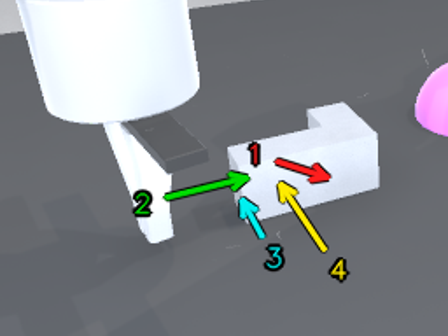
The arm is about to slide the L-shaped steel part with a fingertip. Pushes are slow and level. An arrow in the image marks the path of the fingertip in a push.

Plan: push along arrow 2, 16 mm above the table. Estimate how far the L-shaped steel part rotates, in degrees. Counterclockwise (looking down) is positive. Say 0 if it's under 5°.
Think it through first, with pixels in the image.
The push goes from (167, 197) to (245, 178).
In the image, it goes mostly right.
The center of mass is at (313, 160).
The push's line passes through the center of mass.
Pushing right, through the center of mass, slides it with almost no turn.
Answer: 0
